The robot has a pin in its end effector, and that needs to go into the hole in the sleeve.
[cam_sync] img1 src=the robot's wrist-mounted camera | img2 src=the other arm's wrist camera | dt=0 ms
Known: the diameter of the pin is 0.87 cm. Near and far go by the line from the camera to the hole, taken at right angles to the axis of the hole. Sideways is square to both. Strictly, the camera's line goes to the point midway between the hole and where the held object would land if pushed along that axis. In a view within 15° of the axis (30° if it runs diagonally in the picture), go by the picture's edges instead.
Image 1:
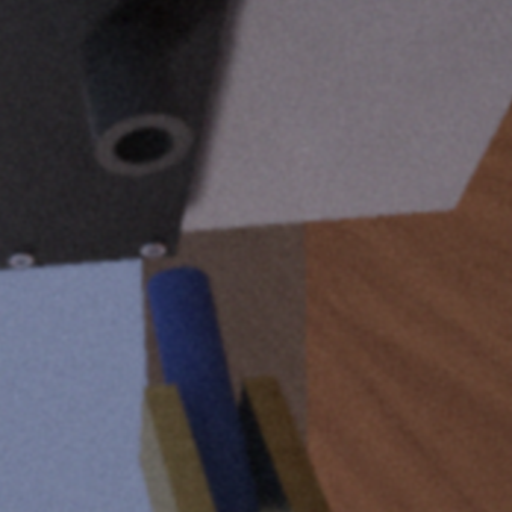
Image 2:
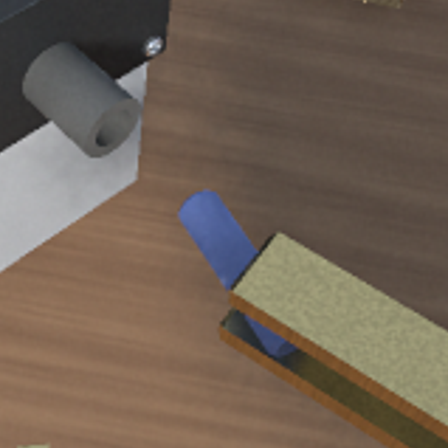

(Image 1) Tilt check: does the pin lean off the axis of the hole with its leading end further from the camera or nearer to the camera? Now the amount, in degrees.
13 deg nearer

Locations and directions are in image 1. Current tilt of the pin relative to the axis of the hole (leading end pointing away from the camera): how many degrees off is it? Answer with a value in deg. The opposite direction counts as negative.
-13

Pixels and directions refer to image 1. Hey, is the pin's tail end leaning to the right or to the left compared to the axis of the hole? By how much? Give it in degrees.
2 deg left

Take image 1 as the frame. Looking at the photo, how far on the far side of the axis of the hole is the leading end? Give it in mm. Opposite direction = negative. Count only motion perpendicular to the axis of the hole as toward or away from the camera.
-0.1
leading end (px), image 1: (176,274)
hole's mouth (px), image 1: (143,146)
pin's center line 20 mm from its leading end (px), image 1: (204,413)
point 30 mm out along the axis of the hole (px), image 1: (183,309)
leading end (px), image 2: (195,202)
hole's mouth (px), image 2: (113,128)
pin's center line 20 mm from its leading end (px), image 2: (249,281)
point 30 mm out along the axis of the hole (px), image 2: (215,220)
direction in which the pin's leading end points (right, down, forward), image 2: [-0.44, -0.73, 0.53]
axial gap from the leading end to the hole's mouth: 24.3 mm
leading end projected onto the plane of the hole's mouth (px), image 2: (113,129)
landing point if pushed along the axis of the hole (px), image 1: (144,145)
